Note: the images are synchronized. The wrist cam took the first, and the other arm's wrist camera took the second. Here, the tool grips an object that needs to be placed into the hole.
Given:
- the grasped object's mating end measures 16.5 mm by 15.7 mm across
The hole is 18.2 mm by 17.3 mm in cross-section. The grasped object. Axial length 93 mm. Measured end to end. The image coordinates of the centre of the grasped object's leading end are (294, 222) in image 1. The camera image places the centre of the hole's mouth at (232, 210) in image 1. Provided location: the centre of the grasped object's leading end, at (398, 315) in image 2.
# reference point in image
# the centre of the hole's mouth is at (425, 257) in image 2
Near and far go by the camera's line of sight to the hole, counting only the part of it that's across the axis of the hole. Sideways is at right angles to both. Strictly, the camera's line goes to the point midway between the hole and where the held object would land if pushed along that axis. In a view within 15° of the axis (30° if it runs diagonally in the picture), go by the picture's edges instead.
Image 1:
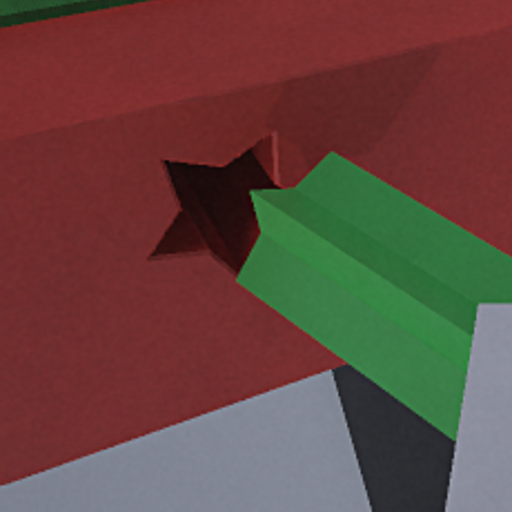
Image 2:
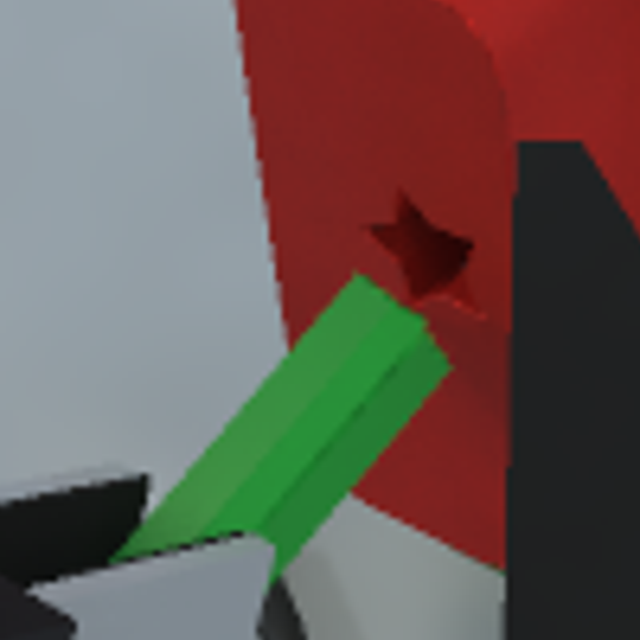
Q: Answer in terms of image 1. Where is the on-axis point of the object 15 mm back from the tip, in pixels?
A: (388, 284)
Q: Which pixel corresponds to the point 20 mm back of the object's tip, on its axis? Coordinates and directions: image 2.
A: (292, 442)
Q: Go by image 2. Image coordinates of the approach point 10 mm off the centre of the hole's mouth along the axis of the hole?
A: (372, 304)
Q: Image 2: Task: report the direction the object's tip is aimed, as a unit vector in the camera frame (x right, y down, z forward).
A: [0.60, -0.68, 0.42]
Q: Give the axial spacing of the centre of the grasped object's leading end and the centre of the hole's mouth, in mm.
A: 5.7
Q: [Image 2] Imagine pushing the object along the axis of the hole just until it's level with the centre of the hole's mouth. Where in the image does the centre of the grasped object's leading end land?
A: (428, 289)
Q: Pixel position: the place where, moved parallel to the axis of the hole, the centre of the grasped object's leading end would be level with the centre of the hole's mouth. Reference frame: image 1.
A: (277, 198)
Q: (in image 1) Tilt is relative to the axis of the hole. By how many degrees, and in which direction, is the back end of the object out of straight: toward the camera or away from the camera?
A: 10°, away from the camera
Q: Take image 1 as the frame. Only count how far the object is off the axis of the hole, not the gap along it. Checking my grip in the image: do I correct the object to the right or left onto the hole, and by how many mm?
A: Left, 4.7 mm
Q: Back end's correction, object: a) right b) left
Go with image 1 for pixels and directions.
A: b
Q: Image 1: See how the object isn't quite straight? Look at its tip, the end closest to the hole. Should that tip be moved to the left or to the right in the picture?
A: Right
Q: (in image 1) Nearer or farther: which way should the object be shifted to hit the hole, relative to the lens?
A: Nearer
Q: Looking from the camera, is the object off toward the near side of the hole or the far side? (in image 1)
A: Far side
